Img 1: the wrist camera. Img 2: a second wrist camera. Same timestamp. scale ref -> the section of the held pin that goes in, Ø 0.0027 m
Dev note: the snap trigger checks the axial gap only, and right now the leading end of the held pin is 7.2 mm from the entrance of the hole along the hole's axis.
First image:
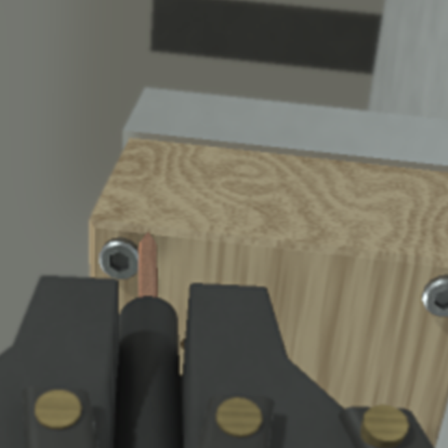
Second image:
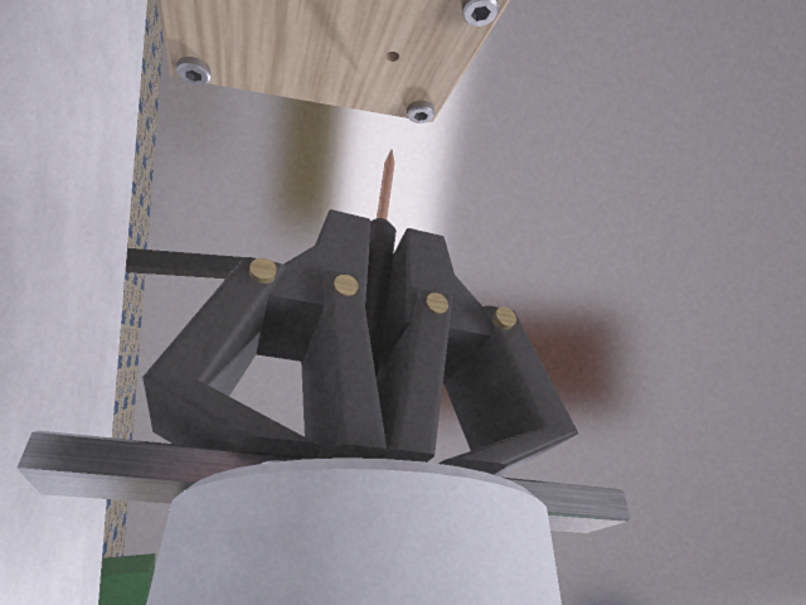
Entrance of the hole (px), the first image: (188, 344)
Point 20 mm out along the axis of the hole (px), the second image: (394, 139)
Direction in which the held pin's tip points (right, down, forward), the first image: [-0.05, -0.66, 0.75]
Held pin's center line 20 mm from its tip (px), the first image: (148, 307)
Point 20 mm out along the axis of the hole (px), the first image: (172, 412)
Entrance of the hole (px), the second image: (392, 56)
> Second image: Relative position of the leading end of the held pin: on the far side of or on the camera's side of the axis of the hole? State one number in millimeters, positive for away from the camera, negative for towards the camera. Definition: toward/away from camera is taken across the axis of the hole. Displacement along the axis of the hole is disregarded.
+24.4
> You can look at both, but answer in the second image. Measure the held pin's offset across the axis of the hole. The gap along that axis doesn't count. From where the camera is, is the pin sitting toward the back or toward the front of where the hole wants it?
back
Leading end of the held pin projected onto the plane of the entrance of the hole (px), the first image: (155, 213)
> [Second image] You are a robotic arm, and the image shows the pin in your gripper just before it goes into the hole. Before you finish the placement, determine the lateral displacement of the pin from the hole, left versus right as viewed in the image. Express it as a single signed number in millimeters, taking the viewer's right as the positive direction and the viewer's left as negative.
-0.7 mm
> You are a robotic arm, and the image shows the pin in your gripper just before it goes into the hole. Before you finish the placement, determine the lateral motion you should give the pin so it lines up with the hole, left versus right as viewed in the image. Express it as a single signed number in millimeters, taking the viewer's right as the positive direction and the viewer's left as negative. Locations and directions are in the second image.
+0.7 mm
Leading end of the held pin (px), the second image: (391, 149)
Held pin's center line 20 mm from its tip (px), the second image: (381, 217)
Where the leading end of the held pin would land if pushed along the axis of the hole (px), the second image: (391, 124)
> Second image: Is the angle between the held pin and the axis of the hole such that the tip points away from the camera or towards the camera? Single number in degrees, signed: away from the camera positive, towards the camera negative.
+6.2
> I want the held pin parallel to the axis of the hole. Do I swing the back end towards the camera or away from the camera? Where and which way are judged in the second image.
Away
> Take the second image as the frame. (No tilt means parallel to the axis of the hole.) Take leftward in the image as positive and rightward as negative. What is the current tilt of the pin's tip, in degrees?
-7.9°
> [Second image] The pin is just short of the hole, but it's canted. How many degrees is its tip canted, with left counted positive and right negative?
-7.9°
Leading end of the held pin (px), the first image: (147, 233)
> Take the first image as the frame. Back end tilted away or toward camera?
away
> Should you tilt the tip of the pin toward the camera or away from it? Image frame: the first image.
away
